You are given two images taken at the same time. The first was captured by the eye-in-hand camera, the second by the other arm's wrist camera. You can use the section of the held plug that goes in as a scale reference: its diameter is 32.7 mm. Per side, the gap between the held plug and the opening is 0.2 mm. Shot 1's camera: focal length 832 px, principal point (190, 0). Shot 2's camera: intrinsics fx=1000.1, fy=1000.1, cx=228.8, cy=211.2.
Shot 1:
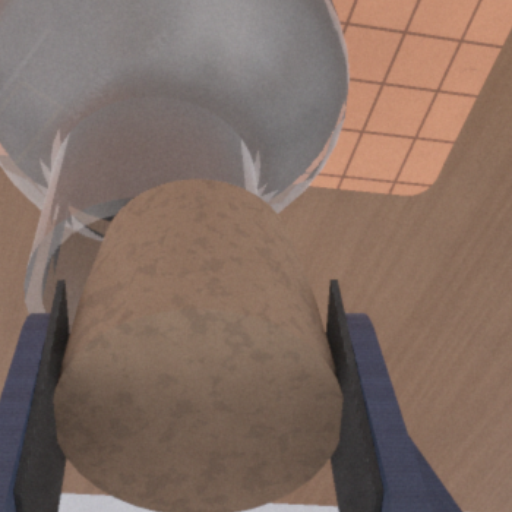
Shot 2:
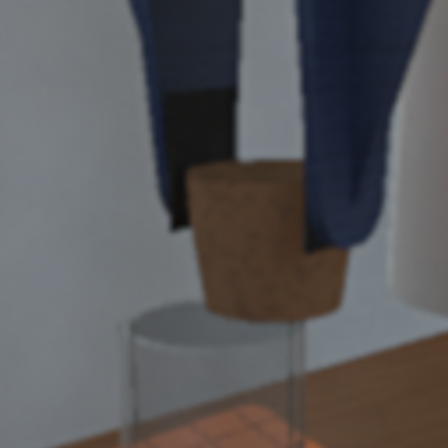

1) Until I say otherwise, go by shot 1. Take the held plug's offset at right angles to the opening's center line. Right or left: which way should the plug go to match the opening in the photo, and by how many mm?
Left, 8 mm
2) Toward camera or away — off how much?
11 mm toward the camera.
